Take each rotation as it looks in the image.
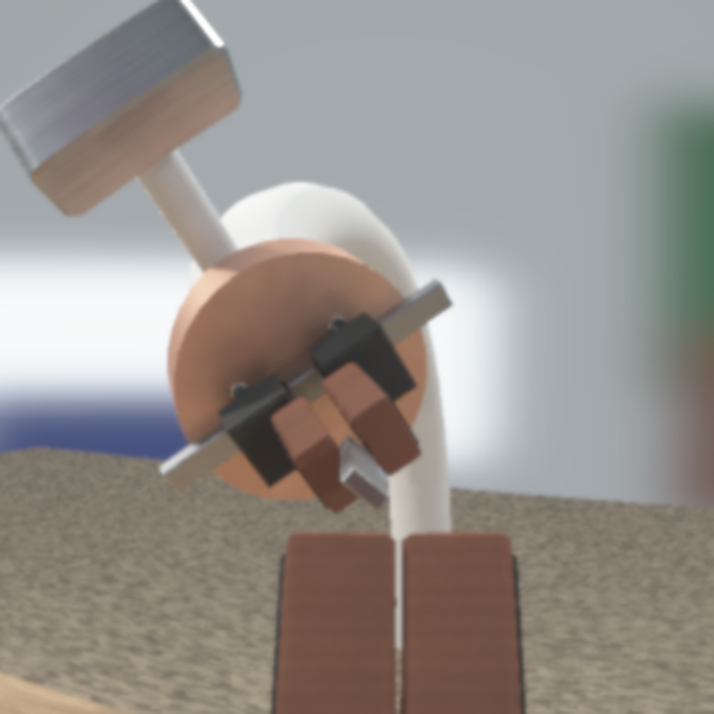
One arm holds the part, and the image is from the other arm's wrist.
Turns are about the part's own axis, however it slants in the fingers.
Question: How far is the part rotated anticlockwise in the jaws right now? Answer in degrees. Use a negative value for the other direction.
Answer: 16
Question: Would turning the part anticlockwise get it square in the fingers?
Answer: no
